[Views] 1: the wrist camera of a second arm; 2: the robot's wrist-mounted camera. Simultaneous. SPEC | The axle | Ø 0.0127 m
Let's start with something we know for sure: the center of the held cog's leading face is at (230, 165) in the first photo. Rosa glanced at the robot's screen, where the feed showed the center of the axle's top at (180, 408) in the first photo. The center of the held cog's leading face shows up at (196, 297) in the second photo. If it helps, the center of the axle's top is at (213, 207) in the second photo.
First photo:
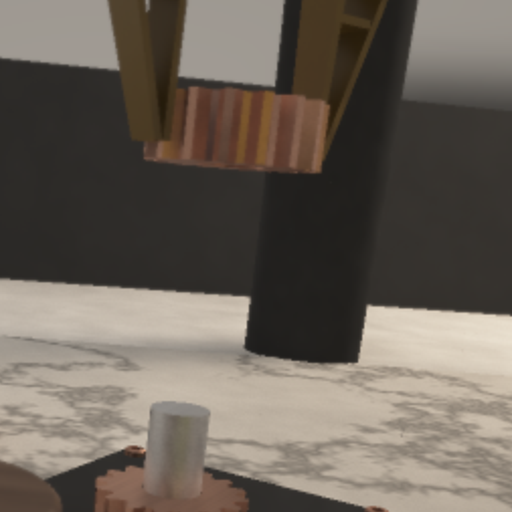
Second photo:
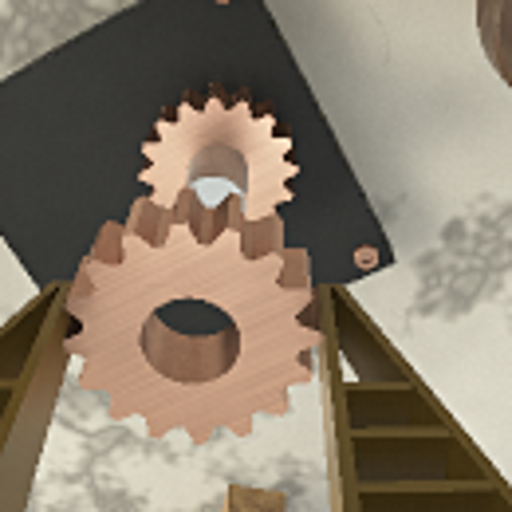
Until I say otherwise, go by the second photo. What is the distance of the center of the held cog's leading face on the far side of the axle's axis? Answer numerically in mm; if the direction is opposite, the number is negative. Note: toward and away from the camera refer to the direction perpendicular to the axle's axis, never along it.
-7.8
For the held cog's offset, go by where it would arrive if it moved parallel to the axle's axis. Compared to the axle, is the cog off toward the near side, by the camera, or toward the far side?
Toward the near side, 7.8 mm.
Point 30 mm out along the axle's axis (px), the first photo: (196, 265)
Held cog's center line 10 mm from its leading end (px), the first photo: (236, 110)
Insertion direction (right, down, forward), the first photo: [-0.08, 0.96, 0.26]
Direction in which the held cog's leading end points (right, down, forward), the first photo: [-0.08, 0.96, 0.26]
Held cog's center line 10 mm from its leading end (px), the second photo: (191, 335)
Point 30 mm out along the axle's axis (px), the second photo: (203, 280)
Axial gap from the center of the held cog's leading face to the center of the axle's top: 49.6 mm
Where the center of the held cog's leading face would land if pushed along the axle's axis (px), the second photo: (214, 169)
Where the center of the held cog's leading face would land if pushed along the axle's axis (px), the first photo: (200, 418)
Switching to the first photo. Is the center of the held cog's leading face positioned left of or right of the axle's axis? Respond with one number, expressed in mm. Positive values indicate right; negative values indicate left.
+4.4
